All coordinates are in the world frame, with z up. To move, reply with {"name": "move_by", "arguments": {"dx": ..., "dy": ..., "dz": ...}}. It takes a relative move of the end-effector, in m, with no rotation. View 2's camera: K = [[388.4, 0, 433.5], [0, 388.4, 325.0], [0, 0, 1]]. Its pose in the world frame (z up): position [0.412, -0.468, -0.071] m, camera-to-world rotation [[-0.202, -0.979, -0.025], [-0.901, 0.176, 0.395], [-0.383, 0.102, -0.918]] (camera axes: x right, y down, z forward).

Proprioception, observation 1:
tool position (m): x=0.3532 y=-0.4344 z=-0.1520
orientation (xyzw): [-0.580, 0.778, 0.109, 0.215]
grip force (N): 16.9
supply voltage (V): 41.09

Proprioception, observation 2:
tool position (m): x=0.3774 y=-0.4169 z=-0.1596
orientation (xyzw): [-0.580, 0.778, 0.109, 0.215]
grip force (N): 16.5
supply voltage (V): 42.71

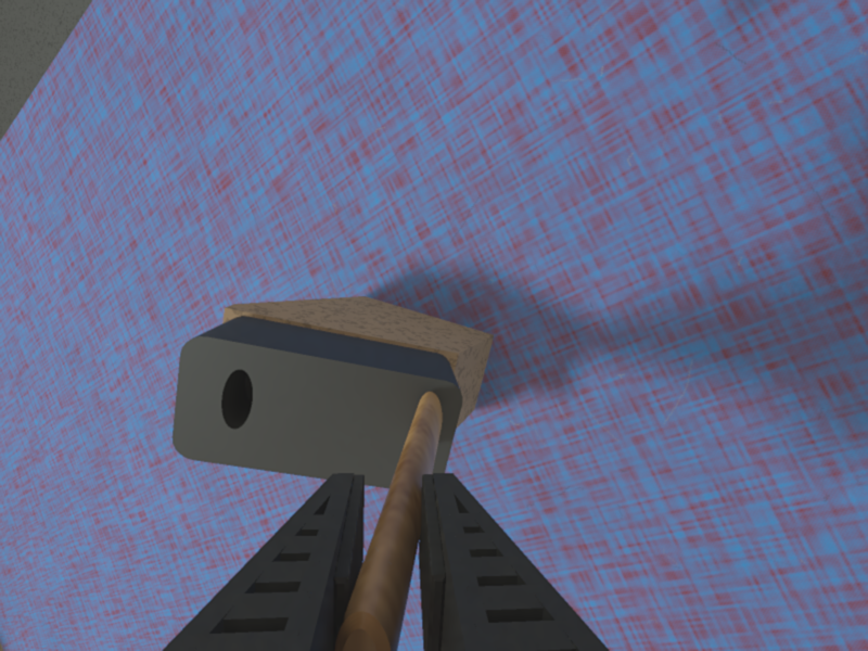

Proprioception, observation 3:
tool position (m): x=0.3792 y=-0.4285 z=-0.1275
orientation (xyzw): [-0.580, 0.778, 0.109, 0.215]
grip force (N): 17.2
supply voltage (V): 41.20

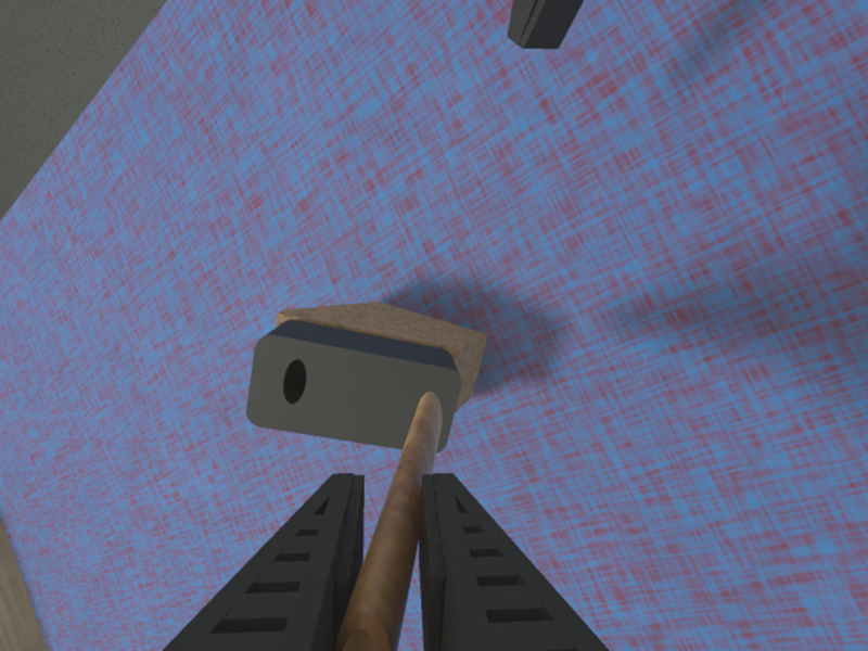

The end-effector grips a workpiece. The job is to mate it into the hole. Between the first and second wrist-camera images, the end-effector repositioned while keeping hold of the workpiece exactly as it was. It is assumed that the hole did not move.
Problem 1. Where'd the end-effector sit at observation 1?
x=0.3532 y=-0.4344 z=-0.1520
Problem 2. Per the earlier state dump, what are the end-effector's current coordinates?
x=0.3792 y=-0.4285 z=-0.1275
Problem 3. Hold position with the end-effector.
{"name": "move_by", "arguments": {"dx": 0.0000, "dy": 0.0000, "dz": 0.0000}}
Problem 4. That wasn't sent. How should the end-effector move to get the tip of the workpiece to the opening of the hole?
{"name": "move_by", "arguments": {"dx": 0.0135, "dy": 0.0520, "dz": -0.0100}}
